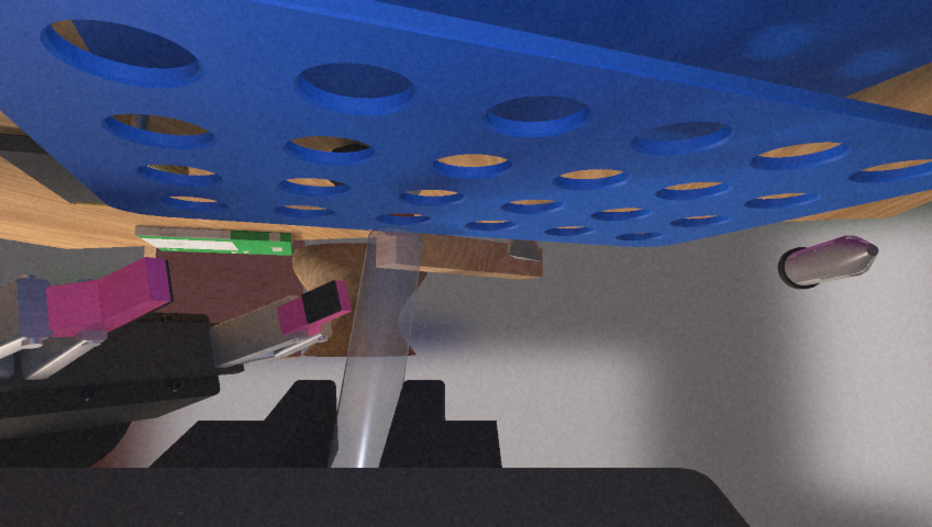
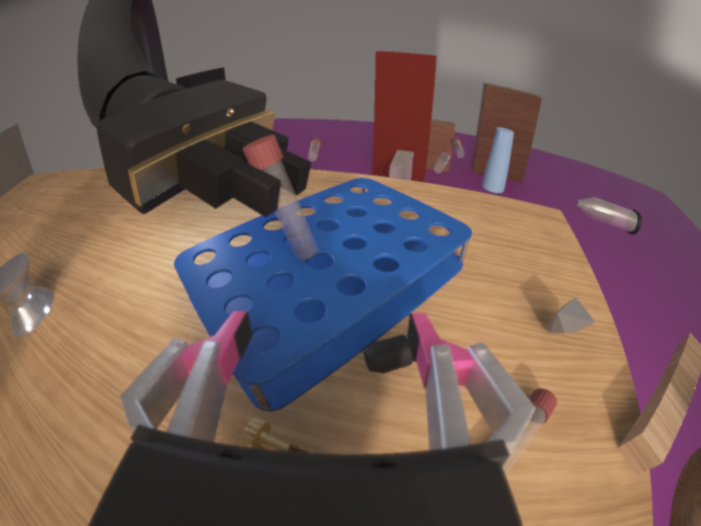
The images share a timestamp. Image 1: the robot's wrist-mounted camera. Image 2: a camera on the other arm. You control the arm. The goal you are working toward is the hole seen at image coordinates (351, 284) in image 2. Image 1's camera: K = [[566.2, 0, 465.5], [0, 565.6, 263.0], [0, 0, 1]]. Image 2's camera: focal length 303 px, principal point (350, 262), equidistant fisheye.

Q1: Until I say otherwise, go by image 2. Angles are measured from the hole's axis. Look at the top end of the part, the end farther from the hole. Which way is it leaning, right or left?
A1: Left
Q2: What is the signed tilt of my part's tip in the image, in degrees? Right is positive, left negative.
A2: 16°
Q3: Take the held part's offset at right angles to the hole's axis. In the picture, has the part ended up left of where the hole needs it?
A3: Yes
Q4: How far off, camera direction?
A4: 18.3 mm too far from the camera.
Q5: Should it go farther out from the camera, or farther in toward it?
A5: Farther in toward the camera, 18.3 mm.
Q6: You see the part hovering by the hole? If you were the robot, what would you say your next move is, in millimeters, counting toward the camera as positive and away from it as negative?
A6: +18.3 mm
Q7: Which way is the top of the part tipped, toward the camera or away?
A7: away
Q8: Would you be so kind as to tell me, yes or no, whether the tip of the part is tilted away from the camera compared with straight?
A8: No
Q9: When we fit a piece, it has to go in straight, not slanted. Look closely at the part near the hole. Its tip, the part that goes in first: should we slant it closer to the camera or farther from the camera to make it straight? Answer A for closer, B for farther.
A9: B
